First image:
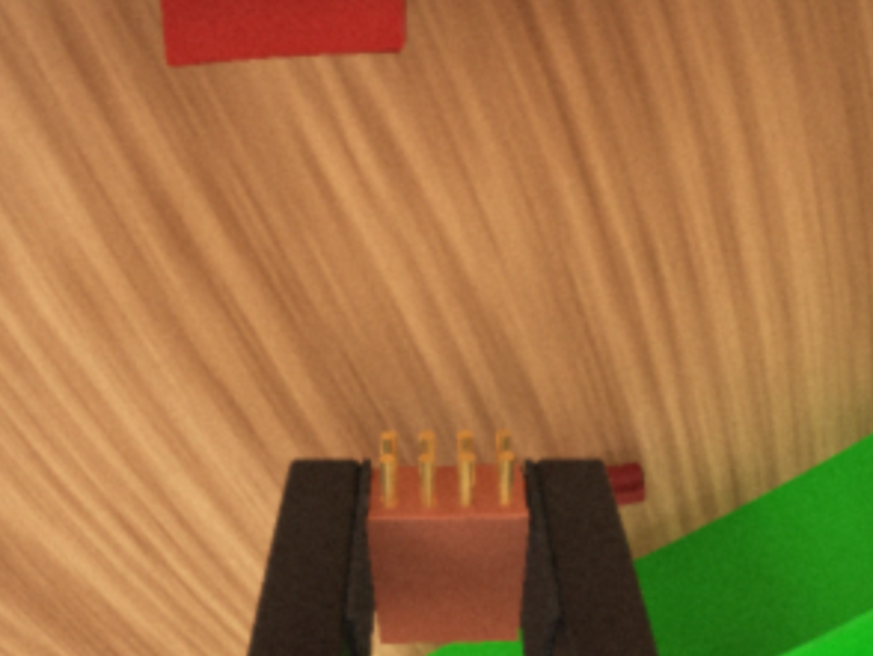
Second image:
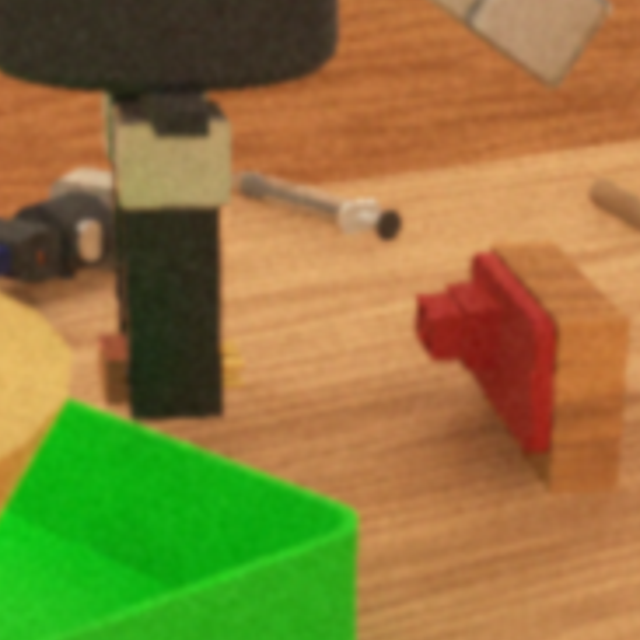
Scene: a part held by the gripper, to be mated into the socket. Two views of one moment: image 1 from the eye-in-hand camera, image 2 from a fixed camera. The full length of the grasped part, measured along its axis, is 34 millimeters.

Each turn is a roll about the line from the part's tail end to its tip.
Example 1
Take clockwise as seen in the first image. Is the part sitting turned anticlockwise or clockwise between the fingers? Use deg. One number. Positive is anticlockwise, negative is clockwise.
0.0
